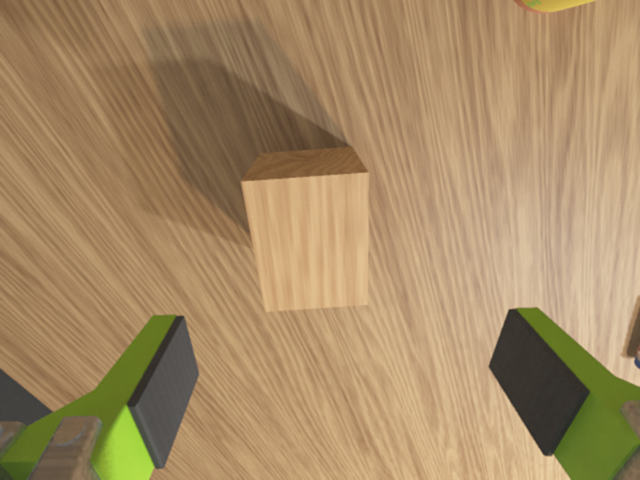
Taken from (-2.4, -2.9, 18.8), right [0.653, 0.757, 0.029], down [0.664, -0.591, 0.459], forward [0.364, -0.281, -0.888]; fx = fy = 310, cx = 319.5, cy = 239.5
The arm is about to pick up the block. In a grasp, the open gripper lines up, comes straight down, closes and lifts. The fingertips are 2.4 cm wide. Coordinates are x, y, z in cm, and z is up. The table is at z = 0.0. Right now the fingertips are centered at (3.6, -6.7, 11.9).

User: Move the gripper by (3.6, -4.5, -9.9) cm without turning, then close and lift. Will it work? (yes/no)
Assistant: no

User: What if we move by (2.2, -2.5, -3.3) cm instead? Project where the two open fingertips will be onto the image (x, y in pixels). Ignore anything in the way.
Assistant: (221, 343) and (427, 338)

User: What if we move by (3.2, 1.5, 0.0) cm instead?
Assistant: (302, 376) and (581, 369)

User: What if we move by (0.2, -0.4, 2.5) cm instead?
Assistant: (154, 440) and (542, 428)

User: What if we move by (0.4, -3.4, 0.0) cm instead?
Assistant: (138, 403) and (411, 395)

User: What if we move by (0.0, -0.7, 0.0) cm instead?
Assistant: (178, 356) and (477, 349)

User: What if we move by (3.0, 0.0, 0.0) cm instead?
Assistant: (265, 394) and (536, 387)

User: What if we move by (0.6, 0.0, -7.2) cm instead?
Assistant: (249, 244) and (427, 241)

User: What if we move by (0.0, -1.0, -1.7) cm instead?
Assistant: (191, 322) and (446, 317)
